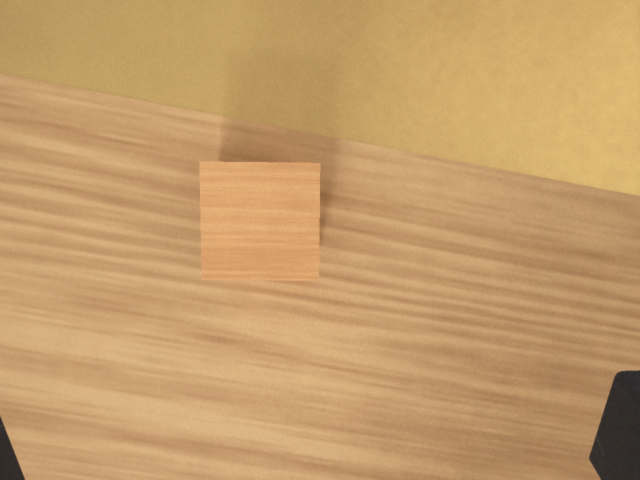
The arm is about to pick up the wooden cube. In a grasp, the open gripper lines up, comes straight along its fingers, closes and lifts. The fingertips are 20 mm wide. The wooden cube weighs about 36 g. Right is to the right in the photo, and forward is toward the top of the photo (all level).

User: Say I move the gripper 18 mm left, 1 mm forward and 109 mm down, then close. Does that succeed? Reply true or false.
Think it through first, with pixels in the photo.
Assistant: Open fingertips: [116, 293] and [400, 285]
Their height above the table: 12 mm
Way in: clear.
The fingers overlap it by 3 mm from their tips.
They meet a corner or a slope.
That's too steep for friction to hold.
Answer: false
